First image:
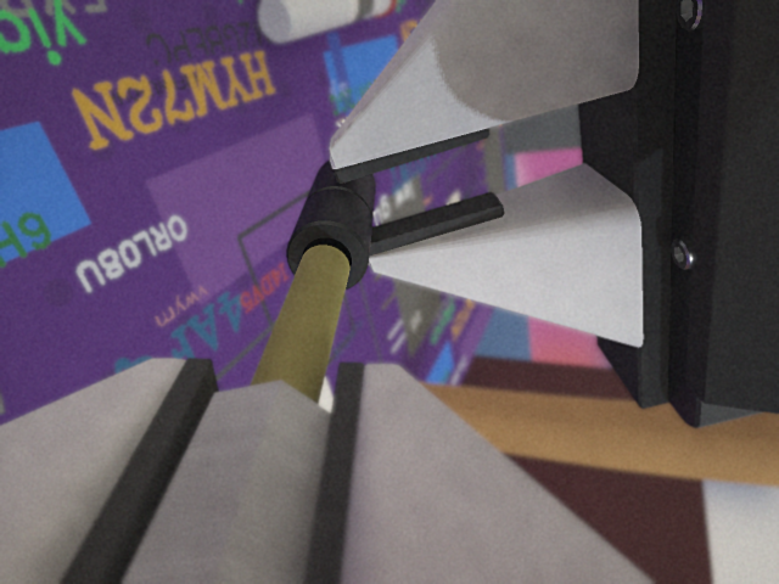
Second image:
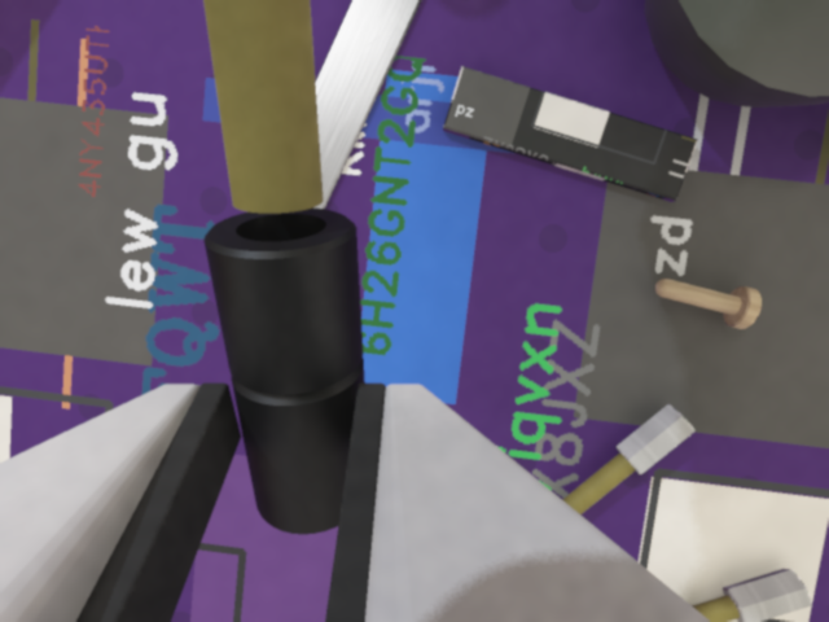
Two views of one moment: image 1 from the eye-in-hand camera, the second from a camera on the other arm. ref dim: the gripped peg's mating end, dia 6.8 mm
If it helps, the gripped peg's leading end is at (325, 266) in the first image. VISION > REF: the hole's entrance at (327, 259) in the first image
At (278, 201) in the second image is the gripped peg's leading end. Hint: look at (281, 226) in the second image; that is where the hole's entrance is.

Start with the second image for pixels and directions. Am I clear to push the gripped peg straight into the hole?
Yes. It's lined up and straight, so guide it straight in.
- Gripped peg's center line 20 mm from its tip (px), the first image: (294, 363)
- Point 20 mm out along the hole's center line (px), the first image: (304, 351)
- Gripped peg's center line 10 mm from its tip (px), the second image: (263, 57)
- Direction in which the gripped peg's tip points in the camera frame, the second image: [-0.01, 0.90, 0.43]
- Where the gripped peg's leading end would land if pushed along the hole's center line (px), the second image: (281, 226)
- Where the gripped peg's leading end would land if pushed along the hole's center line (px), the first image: (327, 259)
